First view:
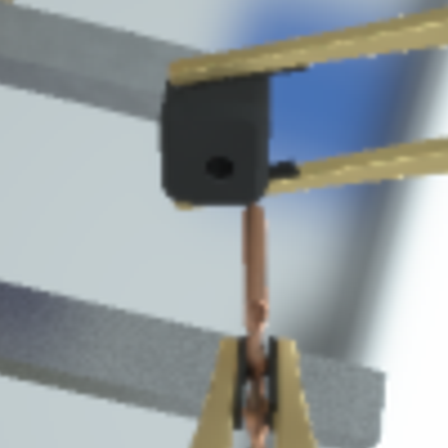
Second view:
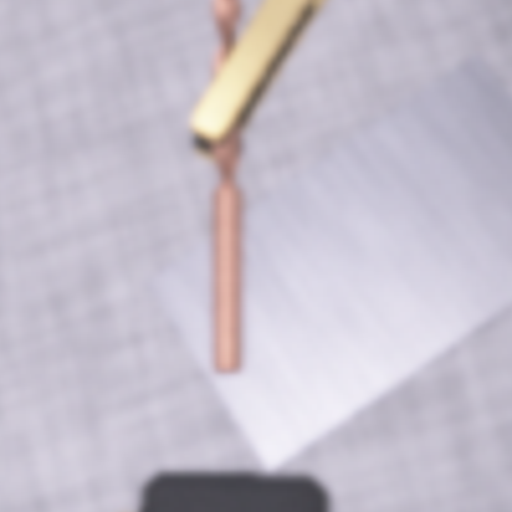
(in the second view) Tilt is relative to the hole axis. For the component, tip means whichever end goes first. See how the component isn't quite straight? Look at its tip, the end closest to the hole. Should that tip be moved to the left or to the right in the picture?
Left
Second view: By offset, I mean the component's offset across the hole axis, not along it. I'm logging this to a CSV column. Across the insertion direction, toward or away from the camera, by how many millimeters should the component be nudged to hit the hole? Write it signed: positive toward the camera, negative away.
-7
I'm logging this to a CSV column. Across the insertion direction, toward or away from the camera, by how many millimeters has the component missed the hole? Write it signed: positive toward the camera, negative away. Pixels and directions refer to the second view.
7
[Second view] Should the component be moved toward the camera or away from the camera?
away from the camera
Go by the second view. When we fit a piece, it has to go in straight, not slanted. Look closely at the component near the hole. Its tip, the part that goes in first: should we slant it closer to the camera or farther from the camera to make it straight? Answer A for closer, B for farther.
A
